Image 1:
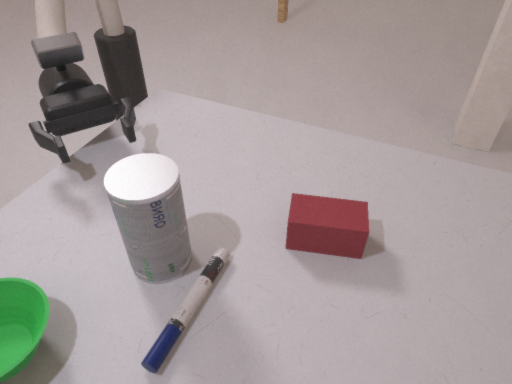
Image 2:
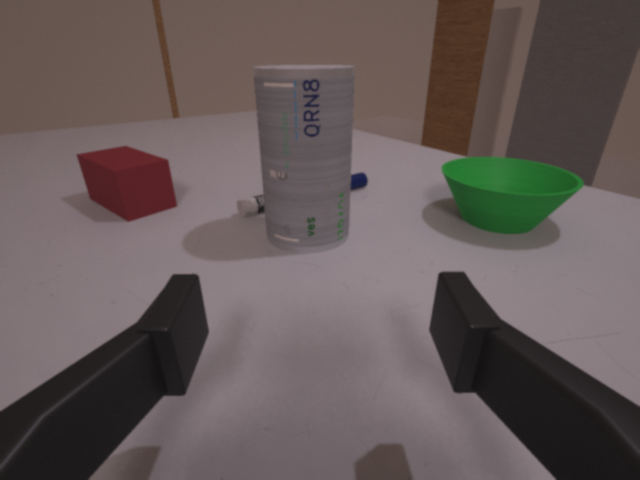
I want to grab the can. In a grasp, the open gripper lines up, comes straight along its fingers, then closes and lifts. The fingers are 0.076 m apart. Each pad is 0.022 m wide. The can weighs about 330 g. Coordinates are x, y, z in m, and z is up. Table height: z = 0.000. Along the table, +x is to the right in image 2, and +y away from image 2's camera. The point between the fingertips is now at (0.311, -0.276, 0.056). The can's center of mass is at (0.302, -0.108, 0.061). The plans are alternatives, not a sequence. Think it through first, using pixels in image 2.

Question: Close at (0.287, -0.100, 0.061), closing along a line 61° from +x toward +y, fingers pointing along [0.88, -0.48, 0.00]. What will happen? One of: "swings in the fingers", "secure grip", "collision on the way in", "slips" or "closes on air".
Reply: Open fingertips: (256, 168) and (312, 145)
Their height above the table: 0.061 m
Way in: the body of the gripper hits the block at (87, 152).
Answer: collision on the way in

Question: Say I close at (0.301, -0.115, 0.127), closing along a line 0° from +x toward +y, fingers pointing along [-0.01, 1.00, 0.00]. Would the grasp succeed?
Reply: Open fingertips: (242, 59) and (362, 58)
Their height above the table: 0.127 m
Way in: clear.
The fingers overlap it by 0.026 m from their tips.
Width at the pads: 0.063 m
Once gripped, the pads press on it about 15° from head-on.
Weight: about 330 g
Center of mass: (306, 158)
The pads can hold that.
Answer: Yes.
